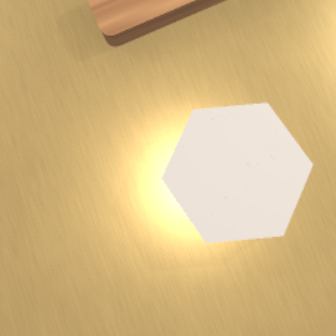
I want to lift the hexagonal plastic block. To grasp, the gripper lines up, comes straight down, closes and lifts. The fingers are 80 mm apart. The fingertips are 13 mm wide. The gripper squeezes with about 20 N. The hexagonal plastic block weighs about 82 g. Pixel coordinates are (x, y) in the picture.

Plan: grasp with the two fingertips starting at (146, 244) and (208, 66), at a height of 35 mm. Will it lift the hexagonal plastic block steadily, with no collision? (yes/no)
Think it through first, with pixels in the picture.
Way in: clear.
Between the pads: nothing. They close 3 mm short of it.
Answer: no
